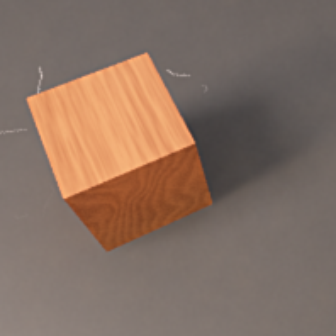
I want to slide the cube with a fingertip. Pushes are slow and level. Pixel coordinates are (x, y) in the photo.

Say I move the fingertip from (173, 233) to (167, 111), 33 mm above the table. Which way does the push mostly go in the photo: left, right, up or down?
up

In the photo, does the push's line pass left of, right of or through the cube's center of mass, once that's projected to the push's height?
Right of it

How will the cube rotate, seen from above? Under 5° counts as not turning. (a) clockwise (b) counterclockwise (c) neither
b
